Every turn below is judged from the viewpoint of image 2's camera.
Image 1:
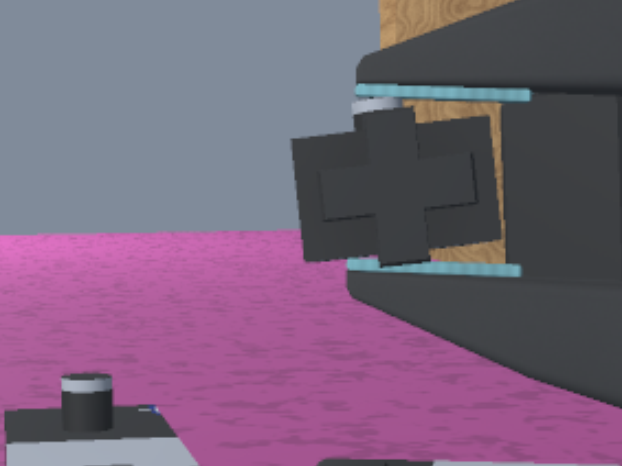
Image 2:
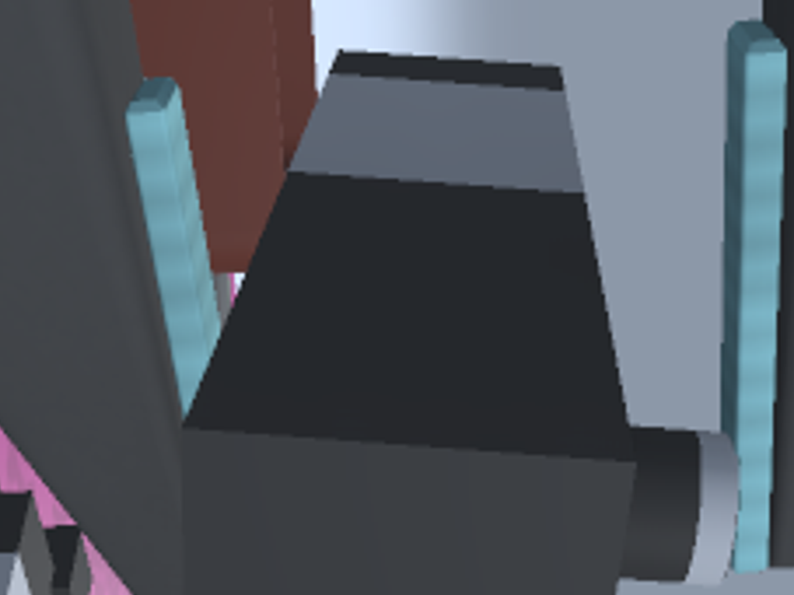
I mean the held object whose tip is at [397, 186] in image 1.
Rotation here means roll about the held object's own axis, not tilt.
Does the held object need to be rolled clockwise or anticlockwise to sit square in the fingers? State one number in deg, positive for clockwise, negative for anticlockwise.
-9.0
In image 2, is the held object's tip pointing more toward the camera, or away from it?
away
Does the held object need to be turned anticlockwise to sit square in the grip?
yes
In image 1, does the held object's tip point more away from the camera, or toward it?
toward
